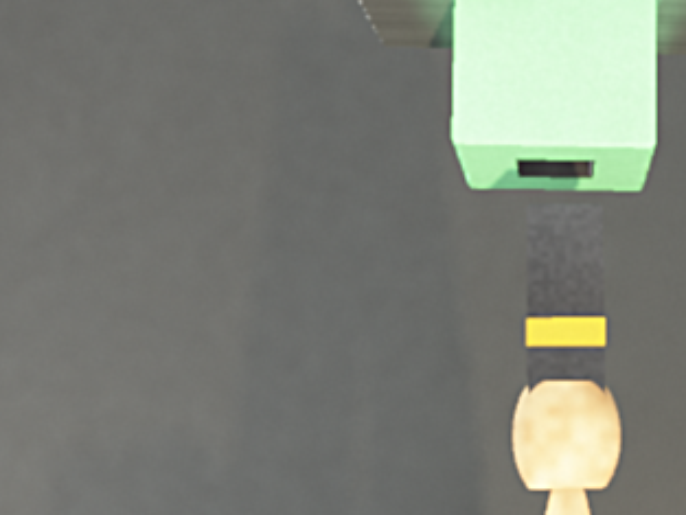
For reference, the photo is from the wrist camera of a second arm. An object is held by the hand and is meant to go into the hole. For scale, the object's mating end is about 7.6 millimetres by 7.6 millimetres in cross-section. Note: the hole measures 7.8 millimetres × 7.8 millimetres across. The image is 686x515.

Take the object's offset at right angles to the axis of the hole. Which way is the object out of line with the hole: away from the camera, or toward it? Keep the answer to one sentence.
It is out of line toward the camera.
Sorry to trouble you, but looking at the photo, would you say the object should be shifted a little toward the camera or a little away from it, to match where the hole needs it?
away
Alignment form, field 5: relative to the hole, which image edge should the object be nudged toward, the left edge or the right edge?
Left edge
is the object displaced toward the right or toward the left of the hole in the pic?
toward the right
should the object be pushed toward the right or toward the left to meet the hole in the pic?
toward the left
